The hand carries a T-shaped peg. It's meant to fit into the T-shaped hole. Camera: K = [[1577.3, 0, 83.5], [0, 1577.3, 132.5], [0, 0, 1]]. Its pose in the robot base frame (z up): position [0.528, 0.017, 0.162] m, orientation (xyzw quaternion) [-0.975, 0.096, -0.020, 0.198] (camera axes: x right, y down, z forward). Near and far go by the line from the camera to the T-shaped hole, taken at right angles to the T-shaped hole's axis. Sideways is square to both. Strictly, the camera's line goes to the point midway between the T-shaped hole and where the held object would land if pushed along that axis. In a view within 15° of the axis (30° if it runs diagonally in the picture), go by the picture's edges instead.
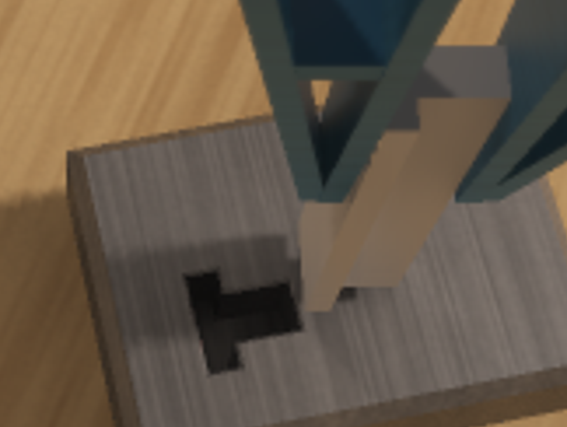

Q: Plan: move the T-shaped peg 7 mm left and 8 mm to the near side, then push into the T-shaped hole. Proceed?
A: No. Twist the T-shaped peg 11.3° counterclockwise, as seen from its top. Then make that move, and slide it straight in.

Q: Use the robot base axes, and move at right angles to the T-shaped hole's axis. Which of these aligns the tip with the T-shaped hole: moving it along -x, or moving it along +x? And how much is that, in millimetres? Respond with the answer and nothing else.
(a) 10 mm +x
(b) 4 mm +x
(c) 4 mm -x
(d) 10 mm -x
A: d

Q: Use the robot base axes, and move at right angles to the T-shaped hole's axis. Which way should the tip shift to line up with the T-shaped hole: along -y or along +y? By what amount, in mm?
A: -y, 2 mm

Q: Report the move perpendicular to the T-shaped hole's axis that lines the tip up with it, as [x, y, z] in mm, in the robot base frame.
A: [-10.3, -2.1, 0.0]

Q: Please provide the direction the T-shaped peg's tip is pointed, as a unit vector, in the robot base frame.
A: [0.00, 0.00, -1.00]
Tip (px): (348, 266)
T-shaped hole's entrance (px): (246, 314)
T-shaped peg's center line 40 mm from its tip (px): (433, 94)
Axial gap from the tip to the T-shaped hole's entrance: 2 mm
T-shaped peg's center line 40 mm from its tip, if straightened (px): (433, 94)
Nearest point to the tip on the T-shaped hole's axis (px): (248, 307)
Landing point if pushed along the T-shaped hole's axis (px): (344, 273)
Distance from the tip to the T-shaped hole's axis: 11 mm
